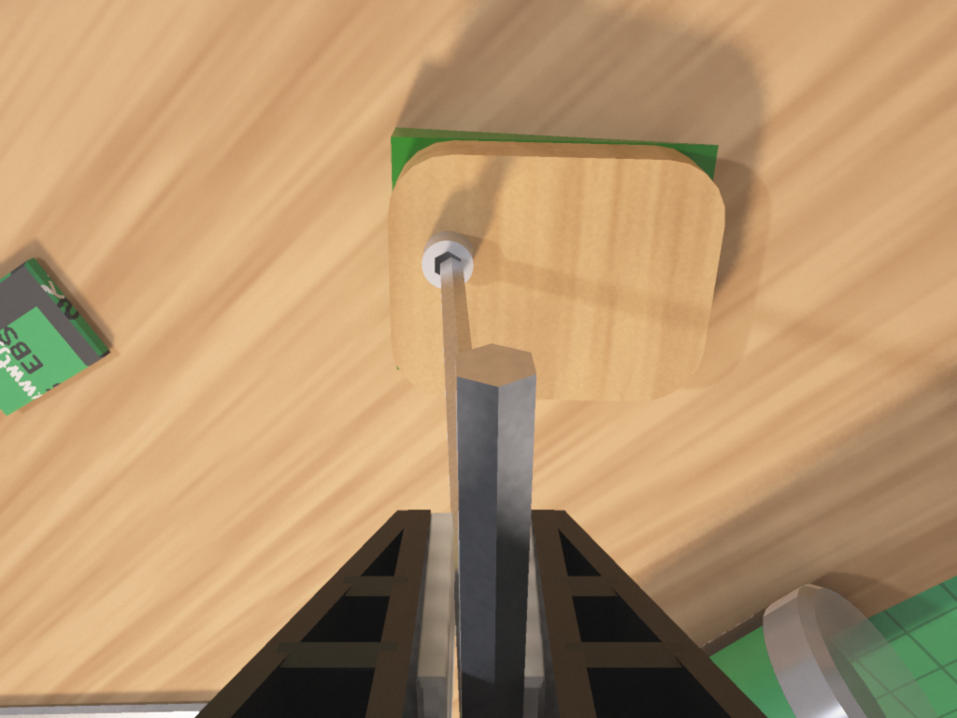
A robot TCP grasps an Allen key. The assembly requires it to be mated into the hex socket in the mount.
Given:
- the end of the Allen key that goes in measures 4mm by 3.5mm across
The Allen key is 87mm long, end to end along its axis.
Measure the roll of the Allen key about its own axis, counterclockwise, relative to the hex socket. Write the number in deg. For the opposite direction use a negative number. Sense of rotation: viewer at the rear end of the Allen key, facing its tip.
1
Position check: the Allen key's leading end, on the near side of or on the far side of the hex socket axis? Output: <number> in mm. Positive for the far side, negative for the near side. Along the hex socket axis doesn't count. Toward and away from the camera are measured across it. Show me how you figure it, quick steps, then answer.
Tip at (451, 268), hex socket at (447, 265)
Gap along the axis ≈ 0.3 mm
Pushed straight in, it lands at (451, 268)
Its miss has a component of 2.3 px to the far side
Scale that way ≈ 6.13 px/mm
Offset = 2.3 / 6.13 = 0.4 mm
Answer: 0.4
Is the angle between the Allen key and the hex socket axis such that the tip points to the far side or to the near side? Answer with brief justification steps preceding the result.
Tip at (451, 268)
50 mm back along its center line: (465, 457)
If it were straight, that would be at (434, 442)
The difference has a component of 12.6 px to the far side
At about 8.52 px/mm, that's 12.6 / 8.52 = 1.5 mm
Its rear end leans asin(1.5 / 50) = 2° that way, so its tip points to the near side
Answer: Near side
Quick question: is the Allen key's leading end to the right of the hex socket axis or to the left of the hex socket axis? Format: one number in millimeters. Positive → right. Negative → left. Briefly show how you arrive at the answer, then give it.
Tip at (451, 268), hex socket at (447, 265)
Gap along the axis ≈ 0.3 mm
Pushed straight in, it lands at (451, 268)
Its miss has a component of 4.2 px right
Scale that way ≈ 6.48 px/mm
Offset = 4.2 / 6.48 = 0.6 mm
Answer: 0.6
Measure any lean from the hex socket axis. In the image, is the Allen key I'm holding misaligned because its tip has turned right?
No
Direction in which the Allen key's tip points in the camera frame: [-0.06, -0.48, 0.87]
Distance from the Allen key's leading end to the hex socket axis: 0.7 mm
